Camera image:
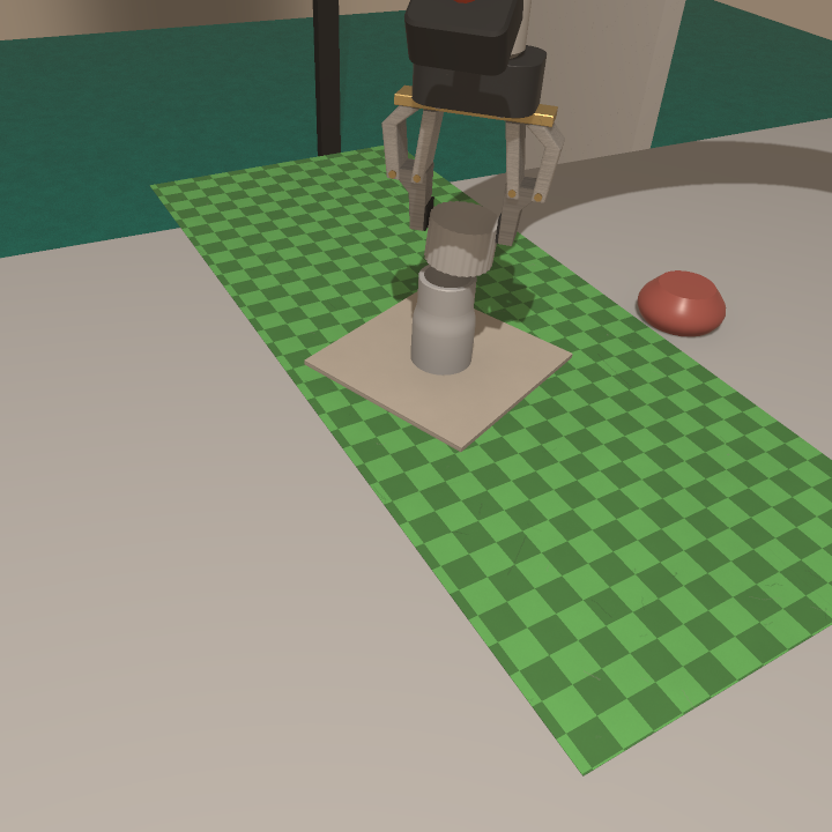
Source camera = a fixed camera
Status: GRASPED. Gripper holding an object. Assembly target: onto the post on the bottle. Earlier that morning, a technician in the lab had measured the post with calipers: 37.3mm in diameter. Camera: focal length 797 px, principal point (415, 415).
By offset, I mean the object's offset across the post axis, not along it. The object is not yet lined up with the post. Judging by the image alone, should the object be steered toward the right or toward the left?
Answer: Toward the left
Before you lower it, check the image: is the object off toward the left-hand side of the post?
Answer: No
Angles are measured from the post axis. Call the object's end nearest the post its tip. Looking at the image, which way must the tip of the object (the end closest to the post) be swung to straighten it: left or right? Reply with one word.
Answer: right
